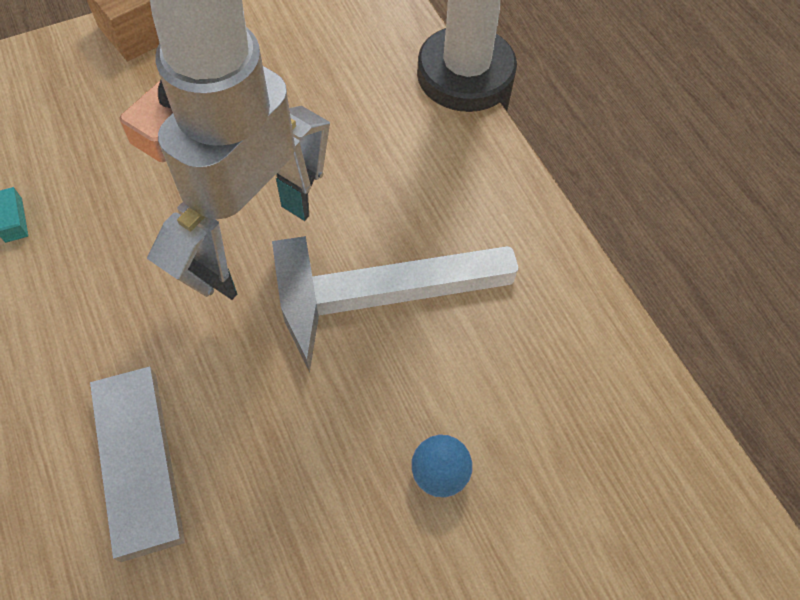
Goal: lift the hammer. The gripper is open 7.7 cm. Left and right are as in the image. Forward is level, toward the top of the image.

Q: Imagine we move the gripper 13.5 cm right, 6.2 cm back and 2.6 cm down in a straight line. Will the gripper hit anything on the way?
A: Yes
